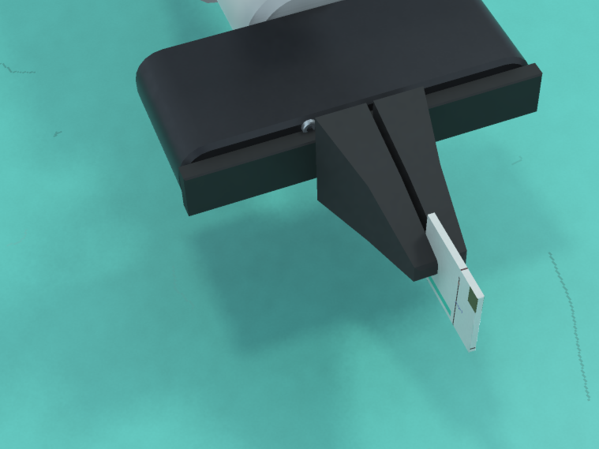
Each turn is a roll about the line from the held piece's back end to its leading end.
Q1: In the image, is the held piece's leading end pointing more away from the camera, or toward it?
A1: toward
